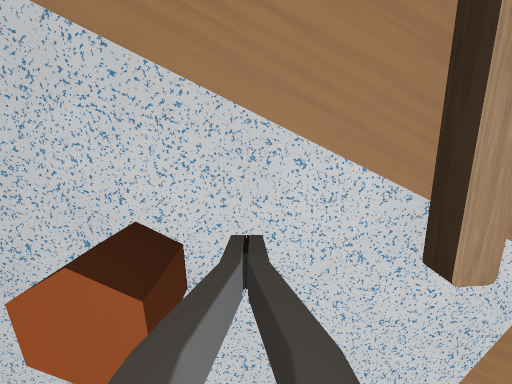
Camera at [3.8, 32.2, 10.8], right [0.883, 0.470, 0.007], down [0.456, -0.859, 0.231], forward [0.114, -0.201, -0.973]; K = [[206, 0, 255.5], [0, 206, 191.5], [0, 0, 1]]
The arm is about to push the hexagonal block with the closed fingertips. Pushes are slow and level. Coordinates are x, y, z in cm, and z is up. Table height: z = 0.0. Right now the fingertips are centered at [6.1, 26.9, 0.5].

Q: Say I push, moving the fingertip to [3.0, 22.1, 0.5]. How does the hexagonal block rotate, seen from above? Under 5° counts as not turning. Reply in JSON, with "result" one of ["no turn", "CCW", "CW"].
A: {"result": "CW"}
